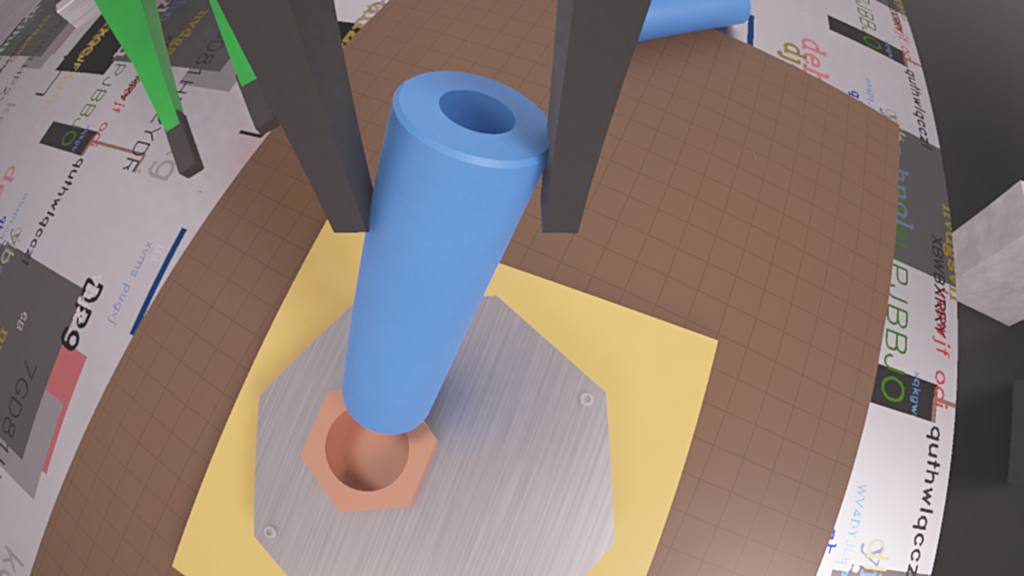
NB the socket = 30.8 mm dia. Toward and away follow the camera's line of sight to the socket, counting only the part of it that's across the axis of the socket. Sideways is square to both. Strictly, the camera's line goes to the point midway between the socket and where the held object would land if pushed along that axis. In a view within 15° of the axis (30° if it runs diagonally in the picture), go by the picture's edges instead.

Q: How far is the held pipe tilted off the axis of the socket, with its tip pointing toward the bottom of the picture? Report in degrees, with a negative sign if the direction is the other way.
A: 25

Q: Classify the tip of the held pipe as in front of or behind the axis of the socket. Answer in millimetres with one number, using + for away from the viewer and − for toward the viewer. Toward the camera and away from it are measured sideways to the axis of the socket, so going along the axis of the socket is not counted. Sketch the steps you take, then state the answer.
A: Tip at [387, 392], socket at [366, 447]
Gap along the axis ≈ 11.2 mm
Pushed straight in, it lands at [394, 397]
Its miss has a component of 4.2 px toward the viewer
Scale that way ≈ 2.76 px/mm
Offset = 4.2 / 2.76 = 1.5 mm
Final answer: -1.5

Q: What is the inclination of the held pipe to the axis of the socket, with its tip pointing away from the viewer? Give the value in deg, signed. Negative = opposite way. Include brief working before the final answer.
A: Tip at [387, 392]
50 mm back along its center line: [414, 301]
If it were straight, that would be at [340, 354]
The difference has a component of 33.5 px toward the viewer
At about 3.79 px/mm, that's 33.5 / 3.79 = 8.8 mm
Its tail end leans asin(8.8 / 50) = 10° that way, so its tip points away from the viewer
Final answer: 10
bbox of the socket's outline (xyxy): [325, 404, 409, 491]
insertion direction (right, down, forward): [0.01, 0.36, 0.93]
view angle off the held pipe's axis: 28°
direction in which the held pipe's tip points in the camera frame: [-0.32, 0.61, 0.73]
